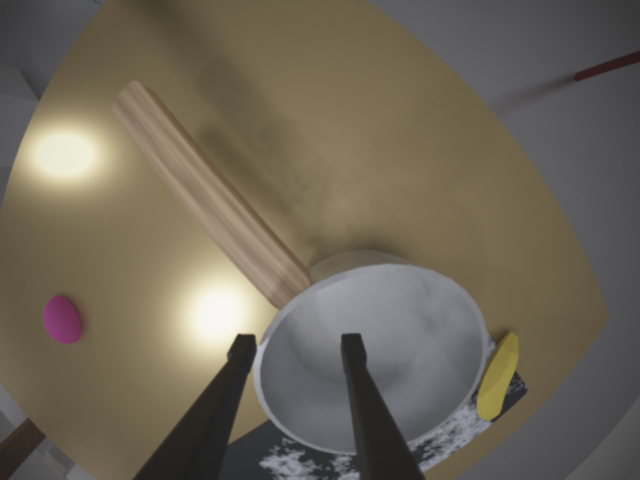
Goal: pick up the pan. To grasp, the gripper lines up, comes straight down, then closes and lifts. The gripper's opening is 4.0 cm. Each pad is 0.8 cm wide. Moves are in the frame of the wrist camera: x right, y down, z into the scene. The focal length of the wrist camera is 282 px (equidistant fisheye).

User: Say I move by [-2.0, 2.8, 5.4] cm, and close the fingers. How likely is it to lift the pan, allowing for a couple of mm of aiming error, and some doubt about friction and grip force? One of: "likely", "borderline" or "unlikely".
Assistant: likely

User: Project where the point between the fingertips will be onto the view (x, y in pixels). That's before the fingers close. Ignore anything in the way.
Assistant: [275, 352]

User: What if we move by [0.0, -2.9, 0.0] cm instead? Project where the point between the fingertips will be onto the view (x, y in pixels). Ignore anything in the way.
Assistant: [297, 284]

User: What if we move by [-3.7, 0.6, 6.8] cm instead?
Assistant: [254, 316]
